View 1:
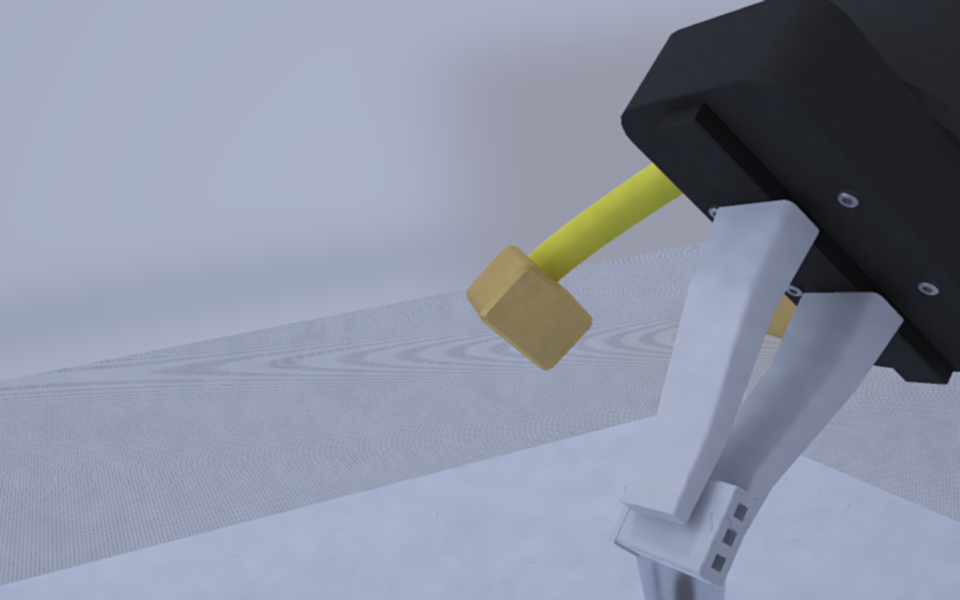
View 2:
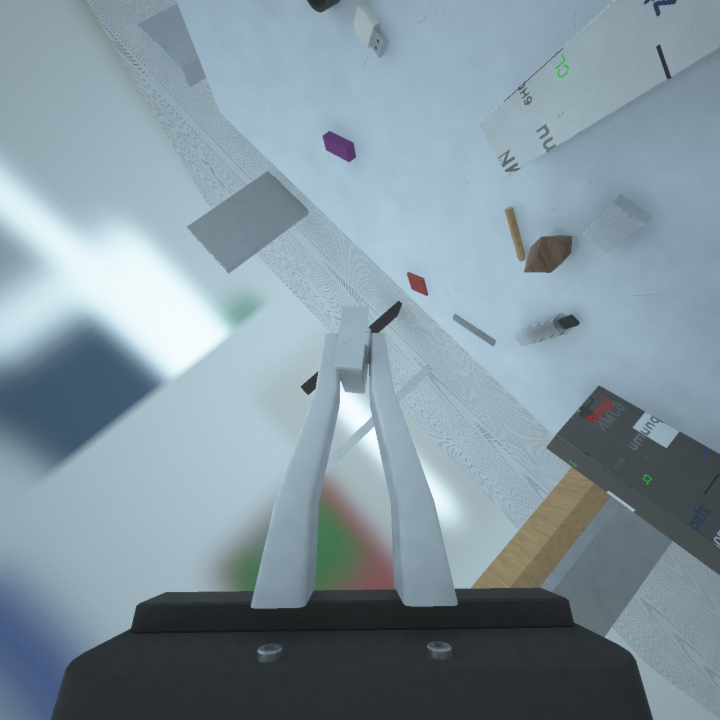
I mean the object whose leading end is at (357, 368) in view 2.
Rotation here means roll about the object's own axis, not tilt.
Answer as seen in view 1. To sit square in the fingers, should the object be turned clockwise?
Yes
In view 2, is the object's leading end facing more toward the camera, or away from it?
Away
